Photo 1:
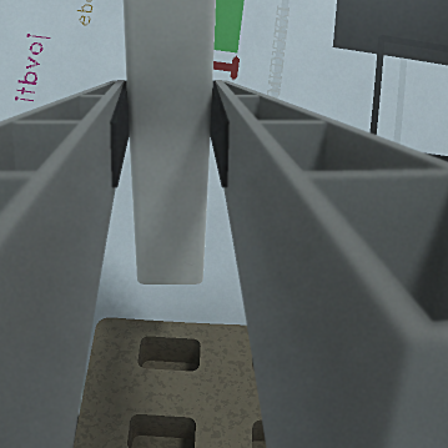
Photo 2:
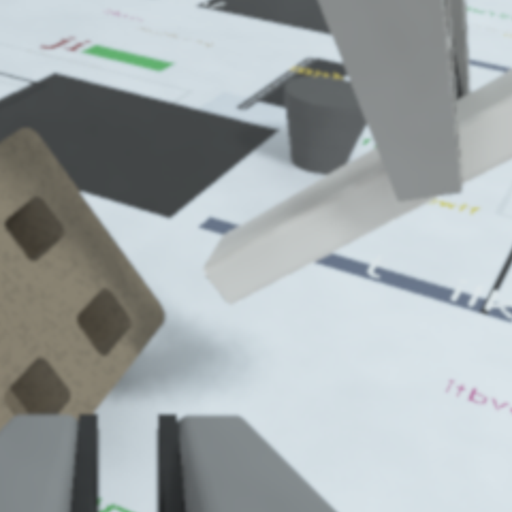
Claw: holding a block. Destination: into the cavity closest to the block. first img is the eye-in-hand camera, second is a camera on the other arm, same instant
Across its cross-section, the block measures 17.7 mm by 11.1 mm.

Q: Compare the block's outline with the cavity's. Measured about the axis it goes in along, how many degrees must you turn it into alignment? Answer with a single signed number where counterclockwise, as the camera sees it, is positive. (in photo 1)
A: -4 degrees

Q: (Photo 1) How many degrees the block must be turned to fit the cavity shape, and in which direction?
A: 4° clockwise

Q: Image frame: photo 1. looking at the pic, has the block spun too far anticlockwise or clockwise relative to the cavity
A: anticlockwise

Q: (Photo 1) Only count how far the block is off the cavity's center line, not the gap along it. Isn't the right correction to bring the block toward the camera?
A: Yes
